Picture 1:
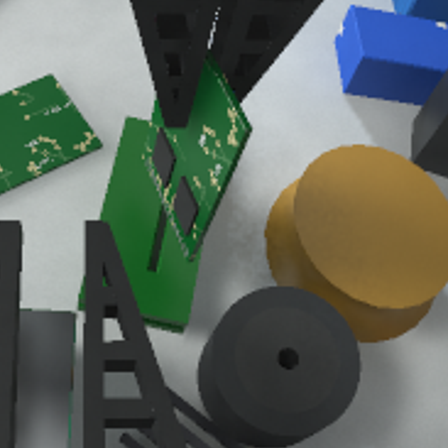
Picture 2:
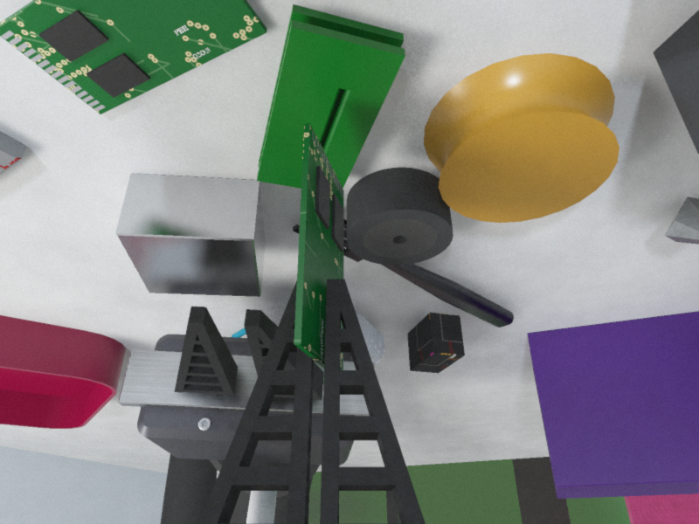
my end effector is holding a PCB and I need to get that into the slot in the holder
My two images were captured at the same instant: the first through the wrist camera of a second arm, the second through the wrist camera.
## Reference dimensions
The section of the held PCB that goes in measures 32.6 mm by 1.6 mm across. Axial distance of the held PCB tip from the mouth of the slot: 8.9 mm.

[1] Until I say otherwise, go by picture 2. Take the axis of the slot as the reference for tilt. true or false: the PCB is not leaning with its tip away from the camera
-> true
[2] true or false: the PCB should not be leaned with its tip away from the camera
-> false
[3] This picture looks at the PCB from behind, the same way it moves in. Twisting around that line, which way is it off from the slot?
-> Counterclockwise.
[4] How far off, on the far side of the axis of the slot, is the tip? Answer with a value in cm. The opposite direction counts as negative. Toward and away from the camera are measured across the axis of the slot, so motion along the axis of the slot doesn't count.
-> 0.22
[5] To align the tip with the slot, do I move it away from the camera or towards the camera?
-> towards
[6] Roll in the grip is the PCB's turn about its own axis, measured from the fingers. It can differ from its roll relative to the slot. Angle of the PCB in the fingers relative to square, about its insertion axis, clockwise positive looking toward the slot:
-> -15.5°
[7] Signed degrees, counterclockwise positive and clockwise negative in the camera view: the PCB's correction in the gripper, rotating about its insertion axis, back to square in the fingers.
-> -15.5°
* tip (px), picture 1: (167, 208)
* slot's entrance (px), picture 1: (164, 217)
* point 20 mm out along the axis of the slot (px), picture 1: (175, 179)
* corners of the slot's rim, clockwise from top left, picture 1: (171, 168), (177, 169), (156, 270), (149, 269)
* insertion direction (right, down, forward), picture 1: [-0.05, 0.51, 0.86]
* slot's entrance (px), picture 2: (328, 132)
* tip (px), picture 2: (325, 159)
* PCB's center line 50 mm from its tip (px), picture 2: (322, 319)
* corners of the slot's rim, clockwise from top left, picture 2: (340, 90), (347, 91), (318, 167), (312, 166)
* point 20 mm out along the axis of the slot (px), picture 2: (327, 185)
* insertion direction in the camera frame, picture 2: [-0.01, -0.87, 0.49]
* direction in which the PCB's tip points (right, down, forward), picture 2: [0.00, -0.89, 0.45]
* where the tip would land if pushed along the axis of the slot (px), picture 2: (326, 137)
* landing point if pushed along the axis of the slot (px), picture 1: (162, 224)
